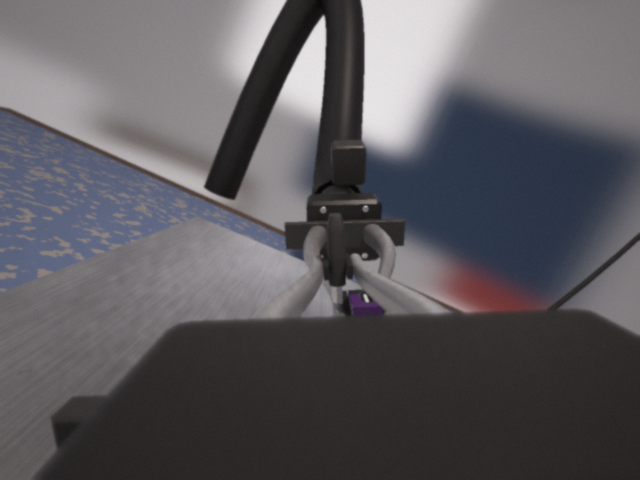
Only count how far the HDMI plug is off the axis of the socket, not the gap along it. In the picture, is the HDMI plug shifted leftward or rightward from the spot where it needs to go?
It's shifted leftward.
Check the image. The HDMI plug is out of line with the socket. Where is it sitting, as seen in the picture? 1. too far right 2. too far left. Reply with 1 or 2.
2
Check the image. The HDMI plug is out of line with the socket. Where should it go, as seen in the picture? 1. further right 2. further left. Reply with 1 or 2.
1
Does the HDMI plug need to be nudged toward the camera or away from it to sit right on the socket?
Away from it
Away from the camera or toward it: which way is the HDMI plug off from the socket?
toward
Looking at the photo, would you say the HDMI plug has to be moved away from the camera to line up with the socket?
Yes
